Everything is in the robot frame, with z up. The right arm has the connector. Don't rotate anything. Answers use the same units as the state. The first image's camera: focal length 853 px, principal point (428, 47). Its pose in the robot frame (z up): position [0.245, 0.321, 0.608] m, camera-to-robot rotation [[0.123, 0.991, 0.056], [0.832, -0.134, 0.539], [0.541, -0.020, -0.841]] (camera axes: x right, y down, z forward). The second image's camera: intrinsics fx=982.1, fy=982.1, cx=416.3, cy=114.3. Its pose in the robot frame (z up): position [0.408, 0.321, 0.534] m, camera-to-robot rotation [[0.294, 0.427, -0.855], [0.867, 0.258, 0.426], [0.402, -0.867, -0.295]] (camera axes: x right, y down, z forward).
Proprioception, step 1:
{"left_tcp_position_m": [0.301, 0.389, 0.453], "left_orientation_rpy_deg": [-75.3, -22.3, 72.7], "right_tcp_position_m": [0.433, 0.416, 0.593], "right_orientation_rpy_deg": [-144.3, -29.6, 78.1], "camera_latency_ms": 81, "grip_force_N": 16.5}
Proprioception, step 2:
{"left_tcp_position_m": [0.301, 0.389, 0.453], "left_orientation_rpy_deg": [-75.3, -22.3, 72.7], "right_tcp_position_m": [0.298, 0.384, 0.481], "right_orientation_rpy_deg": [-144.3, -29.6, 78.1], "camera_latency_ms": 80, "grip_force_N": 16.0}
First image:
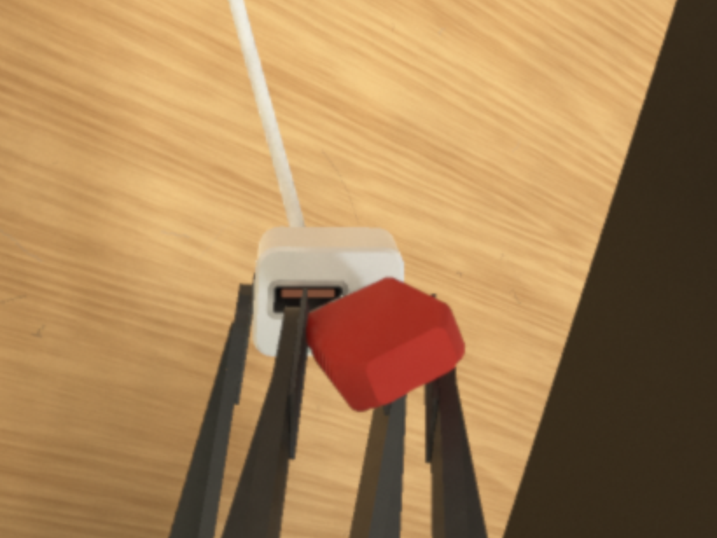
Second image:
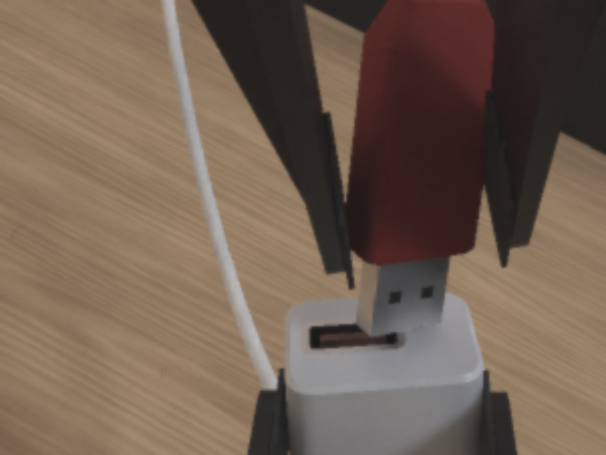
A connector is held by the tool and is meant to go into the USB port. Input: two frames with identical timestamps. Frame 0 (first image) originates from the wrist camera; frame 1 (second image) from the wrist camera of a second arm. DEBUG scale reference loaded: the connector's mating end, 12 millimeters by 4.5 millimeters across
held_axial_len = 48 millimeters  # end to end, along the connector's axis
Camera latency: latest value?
80 ms
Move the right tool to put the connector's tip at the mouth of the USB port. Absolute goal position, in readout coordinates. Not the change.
[0.296, 0.379, 0.476]
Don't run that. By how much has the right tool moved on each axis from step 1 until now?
[-0.135, -0.032, -0.112]
